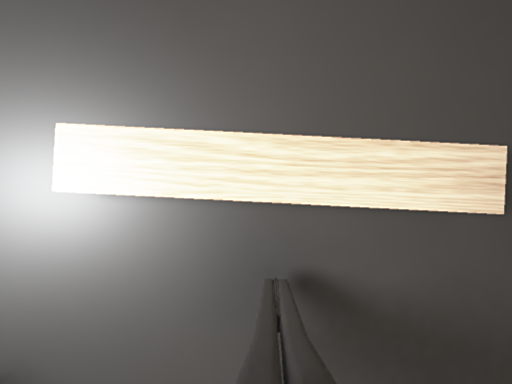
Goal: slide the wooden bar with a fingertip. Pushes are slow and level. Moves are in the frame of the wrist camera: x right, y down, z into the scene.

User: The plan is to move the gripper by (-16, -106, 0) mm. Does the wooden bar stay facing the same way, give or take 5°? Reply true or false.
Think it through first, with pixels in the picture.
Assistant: The push goes from (275, 285) to (242, 73).
In the picture, it goes mostly up.
The center of mass is at (277, 170).
The push's line passes left of the center of mass.
Pushing up, left of the center of mass, turns it clockwise.
Answer: false

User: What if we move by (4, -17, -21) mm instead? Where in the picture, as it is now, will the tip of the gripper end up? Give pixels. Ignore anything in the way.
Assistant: (287, 261)
